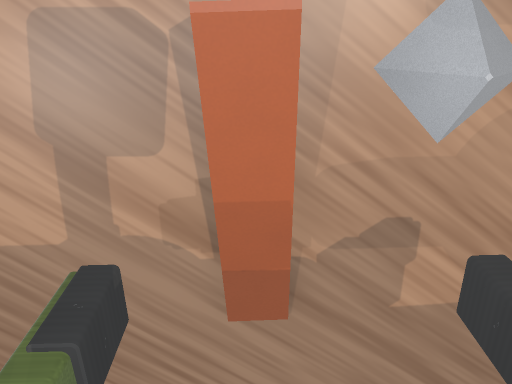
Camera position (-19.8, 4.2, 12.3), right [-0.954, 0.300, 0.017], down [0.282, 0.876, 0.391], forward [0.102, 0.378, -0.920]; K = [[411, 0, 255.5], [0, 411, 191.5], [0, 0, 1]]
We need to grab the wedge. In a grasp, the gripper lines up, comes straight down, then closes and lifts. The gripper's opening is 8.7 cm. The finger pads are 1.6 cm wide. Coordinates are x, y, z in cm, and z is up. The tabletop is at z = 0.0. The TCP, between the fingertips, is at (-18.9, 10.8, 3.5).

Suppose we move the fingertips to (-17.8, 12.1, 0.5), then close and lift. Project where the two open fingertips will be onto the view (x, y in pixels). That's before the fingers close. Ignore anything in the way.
(135, 277) and (390, 270)

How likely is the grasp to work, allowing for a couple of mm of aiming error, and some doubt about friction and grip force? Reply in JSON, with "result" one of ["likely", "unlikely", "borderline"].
{"result": "likely"}
